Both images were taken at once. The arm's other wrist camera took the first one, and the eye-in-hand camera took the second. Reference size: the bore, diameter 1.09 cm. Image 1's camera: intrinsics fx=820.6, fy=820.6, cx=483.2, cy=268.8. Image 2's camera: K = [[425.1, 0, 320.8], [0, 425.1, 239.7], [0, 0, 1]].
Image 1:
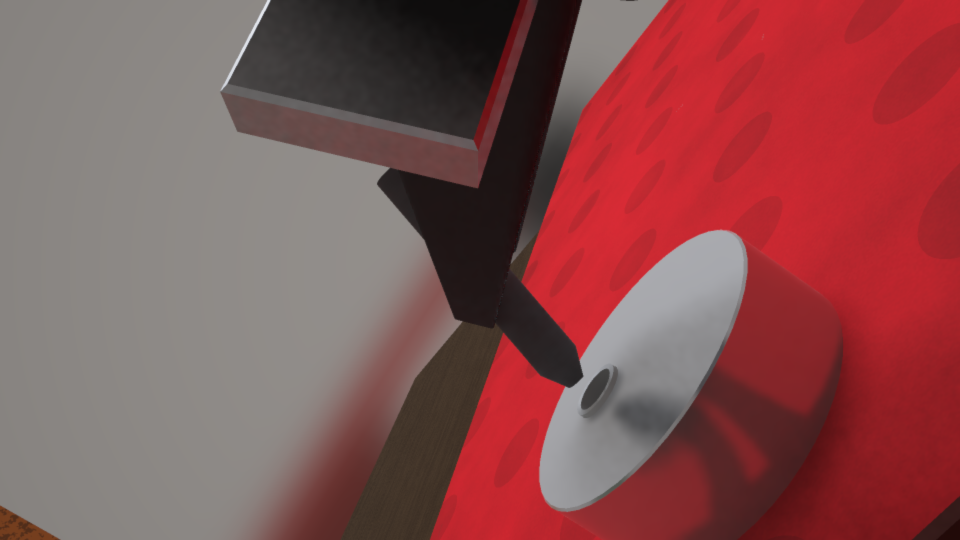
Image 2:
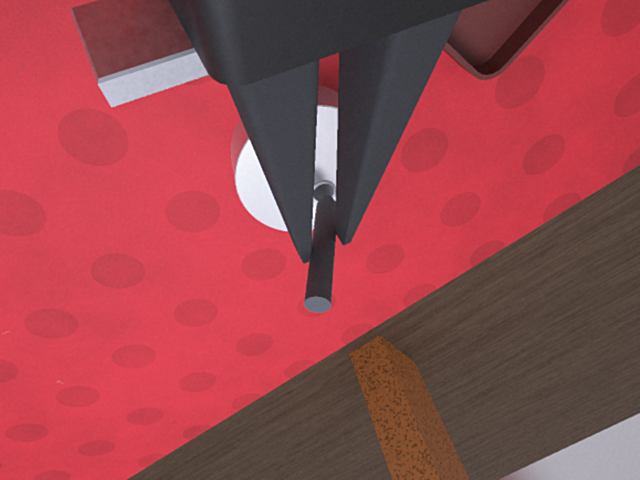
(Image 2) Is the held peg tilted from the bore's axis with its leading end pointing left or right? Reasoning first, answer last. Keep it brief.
Leading end at [328, 198]
50 mm back along its center line: [320, 277]
If it were straight, that would be at [358, 269]
The difference has a component of 38.8 px left
At about 2.46 px/mm, that's 38.8 / 2.46 = 15.8 mm
Its rear end leans asin(15.8 / 50) = 18° that way, so its leading end points right
So: right
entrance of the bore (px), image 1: [595, 389]
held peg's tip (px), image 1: [576, 382]
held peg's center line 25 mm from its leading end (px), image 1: [504, 297]
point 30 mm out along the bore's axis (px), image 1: [486, 317]
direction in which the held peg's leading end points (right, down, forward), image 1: [0.65, 0.76, -0.04]
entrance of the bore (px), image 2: [323, 193]
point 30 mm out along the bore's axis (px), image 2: [339, 231]
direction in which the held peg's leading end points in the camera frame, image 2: [0.08, -0.72, 0.69]
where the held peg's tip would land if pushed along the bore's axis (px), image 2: [325, 192]
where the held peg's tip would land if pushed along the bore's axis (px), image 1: [593, 393]
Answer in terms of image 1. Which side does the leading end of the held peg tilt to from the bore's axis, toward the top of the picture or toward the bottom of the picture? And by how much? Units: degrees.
down, 16°
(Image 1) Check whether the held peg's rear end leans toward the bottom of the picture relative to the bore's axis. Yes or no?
no
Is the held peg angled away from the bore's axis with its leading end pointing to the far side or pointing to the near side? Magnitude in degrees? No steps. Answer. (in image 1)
near side, 9°
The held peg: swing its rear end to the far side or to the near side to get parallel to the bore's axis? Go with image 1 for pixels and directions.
near side
